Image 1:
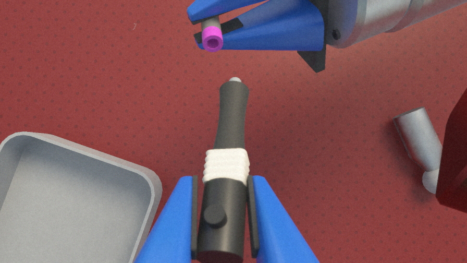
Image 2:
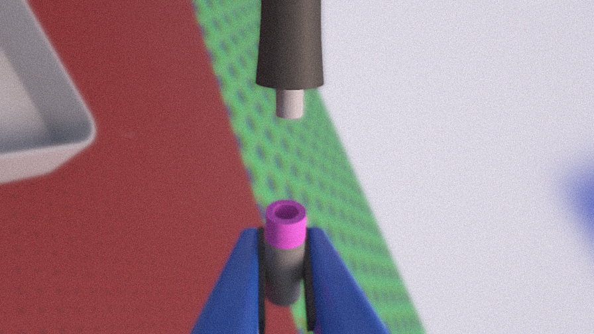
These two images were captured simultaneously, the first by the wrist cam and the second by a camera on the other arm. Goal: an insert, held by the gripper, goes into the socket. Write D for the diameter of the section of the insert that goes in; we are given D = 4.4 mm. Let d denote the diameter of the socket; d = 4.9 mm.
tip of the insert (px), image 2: [289, 115]

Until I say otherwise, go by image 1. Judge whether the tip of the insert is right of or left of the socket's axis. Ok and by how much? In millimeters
6.3 mm right
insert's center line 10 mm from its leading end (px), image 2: [290, 50]
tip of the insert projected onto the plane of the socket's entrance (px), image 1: [228, 41]
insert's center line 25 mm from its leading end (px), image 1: [230, 136]
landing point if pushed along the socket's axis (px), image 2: [284, 231]
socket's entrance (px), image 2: [286, 211]

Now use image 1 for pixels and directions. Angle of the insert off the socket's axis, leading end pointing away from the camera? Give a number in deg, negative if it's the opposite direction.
-1
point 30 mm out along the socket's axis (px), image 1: [219, 95]
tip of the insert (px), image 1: [235, 81]

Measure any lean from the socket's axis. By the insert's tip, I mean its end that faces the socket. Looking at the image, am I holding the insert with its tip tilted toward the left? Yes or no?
No

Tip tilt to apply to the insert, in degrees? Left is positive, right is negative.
+11°
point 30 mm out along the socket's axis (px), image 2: [291, 64]
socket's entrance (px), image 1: [213, 43]
